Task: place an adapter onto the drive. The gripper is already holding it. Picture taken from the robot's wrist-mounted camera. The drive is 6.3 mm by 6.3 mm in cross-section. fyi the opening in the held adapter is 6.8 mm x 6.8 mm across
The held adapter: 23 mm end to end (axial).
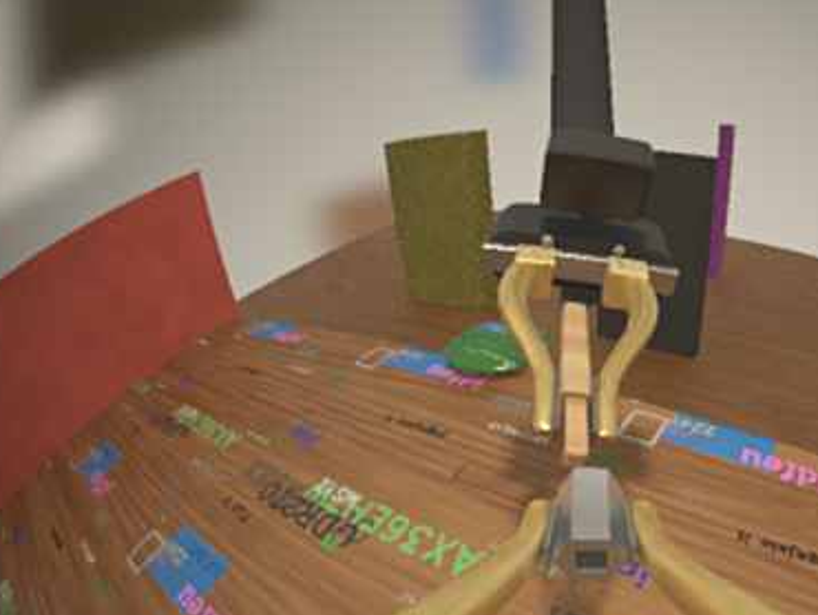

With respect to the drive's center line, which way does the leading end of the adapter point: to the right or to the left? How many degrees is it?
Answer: 2° right
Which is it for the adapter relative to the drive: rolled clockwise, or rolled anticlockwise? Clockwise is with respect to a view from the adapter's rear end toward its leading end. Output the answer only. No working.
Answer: anticlockwise
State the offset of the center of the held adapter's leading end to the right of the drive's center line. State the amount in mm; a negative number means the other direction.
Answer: 4
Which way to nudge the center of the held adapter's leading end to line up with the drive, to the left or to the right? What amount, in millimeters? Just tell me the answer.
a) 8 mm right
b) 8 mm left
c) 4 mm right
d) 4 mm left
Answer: d
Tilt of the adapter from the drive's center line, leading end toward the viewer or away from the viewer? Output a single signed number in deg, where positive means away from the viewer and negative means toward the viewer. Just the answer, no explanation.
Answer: -1
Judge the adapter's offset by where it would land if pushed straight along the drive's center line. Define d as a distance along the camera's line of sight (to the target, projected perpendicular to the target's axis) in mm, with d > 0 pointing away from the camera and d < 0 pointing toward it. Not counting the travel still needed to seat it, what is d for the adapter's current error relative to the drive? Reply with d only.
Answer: -6
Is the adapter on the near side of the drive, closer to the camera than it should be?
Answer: Yes
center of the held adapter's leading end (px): (590, 489)
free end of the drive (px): (575, 460)
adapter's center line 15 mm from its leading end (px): (590, 534)
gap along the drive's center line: 19 mm
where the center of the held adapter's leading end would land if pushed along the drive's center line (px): (588, 443)
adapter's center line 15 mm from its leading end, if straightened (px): (592, 533)
